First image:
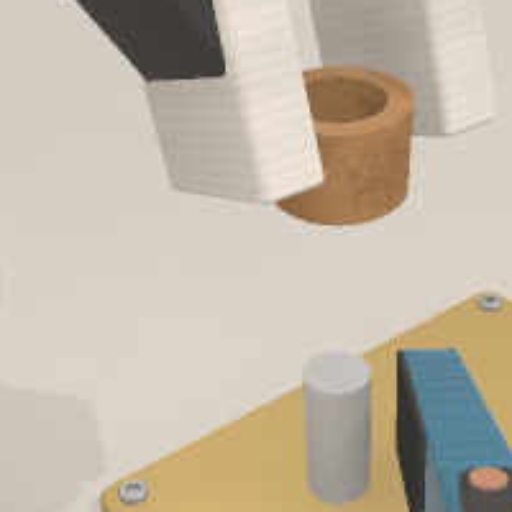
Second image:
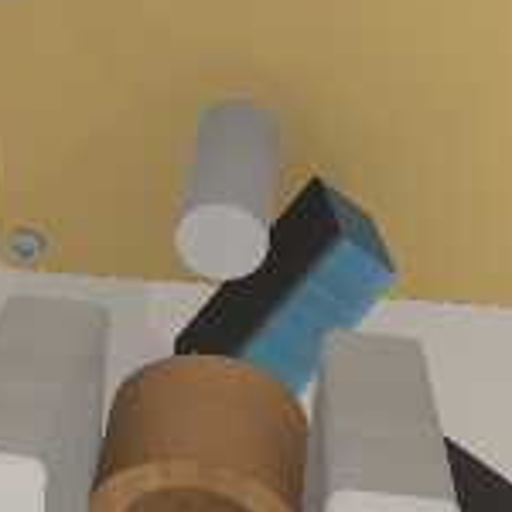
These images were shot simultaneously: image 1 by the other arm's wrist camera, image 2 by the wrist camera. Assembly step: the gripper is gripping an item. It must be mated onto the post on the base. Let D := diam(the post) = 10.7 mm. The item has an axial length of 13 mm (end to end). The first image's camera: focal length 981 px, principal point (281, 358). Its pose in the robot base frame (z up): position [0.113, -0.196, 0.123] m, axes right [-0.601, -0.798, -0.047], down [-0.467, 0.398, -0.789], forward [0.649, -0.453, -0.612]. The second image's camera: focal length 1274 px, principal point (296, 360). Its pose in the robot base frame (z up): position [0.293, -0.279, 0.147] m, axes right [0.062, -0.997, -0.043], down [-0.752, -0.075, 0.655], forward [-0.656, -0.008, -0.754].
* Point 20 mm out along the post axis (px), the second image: (204, 355)
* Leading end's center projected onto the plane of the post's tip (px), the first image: (340, 365)
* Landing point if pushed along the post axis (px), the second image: (235, 236)
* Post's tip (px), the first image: (337, 372)
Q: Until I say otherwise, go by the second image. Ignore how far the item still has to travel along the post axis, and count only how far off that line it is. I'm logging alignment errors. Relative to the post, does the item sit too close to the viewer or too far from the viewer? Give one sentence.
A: It sits too close to the viewer.
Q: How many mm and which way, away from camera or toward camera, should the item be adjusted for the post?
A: 1.2 mm away from the camera.
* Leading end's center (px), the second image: (209, 423)
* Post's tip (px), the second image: (221, 242)
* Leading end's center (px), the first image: (338, 188)
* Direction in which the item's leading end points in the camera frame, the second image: [0.07, -0.70, 0.71]
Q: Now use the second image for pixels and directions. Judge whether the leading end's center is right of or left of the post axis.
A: Right
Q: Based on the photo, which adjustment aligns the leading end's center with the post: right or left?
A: Left
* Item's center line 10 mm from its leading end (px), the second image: (196, 503)
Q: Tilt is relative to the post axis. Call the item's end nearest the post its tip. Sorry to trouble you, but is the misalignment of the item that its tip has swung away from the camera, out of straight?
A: No
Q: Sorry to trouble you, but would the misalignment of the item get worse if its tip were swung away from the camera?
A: No
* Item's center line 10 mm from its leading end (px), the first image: (338, 122)
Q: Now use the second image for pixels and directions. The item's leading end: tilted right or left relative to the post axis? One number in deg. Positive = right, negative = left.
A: 1
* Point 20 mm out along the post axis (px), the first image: (335, 263)
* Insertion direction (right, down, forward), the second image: [0.04, -0.65, 0.75]
